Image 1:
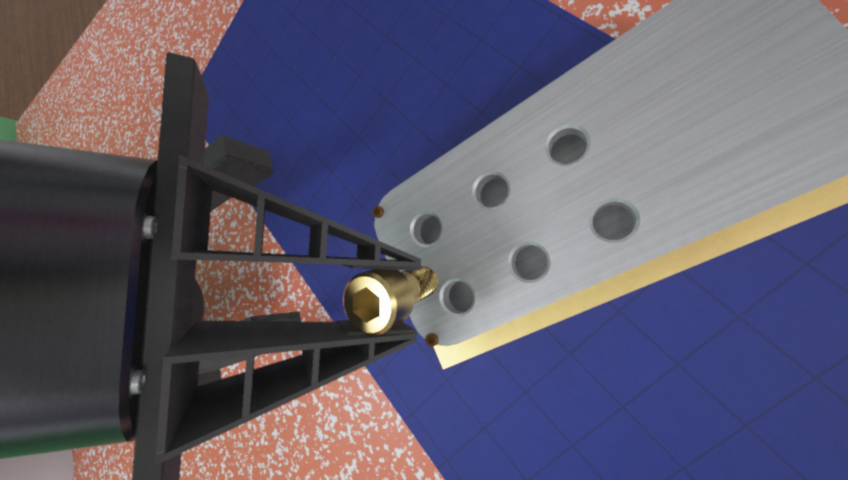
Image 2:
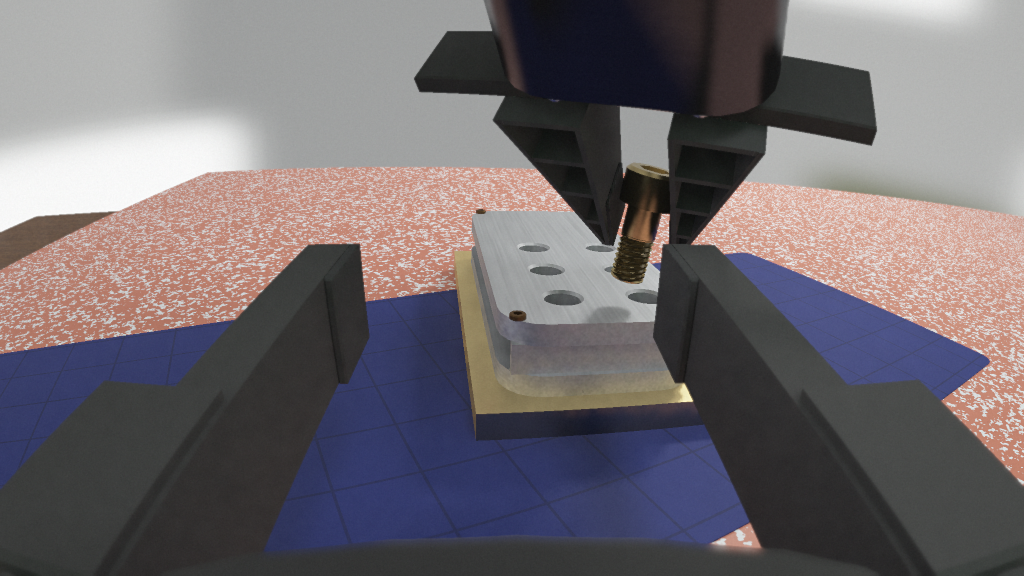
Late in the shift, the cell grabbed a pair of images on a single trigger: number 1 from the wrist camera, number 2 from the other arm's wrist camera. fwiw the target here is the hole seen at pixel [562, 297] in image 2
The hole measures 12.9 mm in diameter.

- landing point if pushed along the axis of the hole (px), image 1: [434, 280]
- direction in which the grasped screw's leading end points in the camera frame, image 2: [-0.19, 0.90, 0.40]
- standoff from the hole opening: 9.3 mm
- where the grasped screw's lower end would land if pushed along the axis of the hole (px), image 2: [623, 302]
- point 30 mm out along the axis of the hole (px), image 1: [387, 219]
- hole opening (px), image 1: [425, 229]

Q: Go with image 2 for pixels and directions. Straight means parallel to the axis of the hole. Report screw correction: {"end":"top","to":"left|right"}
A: {"end":"top","to":"left"}

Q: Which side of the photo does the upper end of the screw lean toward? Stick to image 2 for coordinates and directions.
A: The right.

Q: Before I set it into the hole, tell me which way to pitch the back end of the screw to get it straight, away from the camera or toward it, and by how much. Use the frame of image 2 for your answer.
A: Away from the camera by 2°

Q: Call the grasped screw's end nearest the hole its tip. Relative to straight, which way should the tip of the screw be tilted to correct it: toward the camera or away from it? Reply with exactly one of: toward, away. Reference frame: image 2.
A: toward
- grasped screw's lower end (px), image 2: [626, 277]
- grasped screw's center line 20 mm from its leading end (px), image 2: [641, 222]
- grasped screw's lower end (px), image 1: [424, 280]
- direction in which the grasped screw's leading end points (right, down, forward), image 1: [0.44, -0.08, 0.90]
